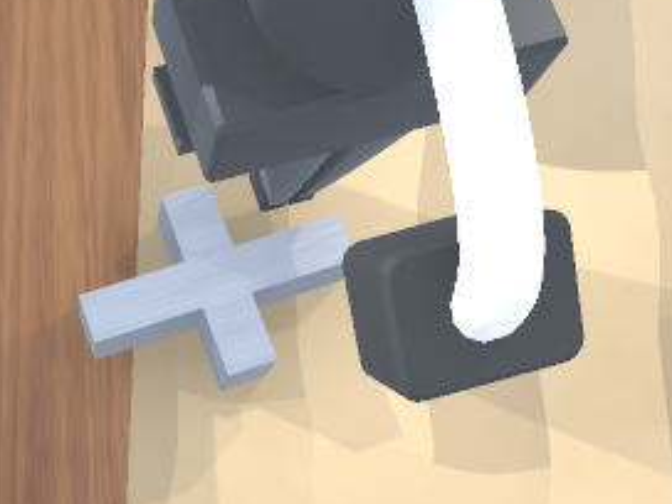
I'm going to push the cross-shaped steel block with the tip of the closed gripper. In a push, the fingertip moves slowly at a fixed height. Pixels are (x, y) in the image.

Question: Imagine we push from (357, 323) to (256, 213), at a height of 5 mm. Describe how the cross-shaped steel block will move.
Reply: It slides, and turns counterclockwise by about 50° (seen from above).
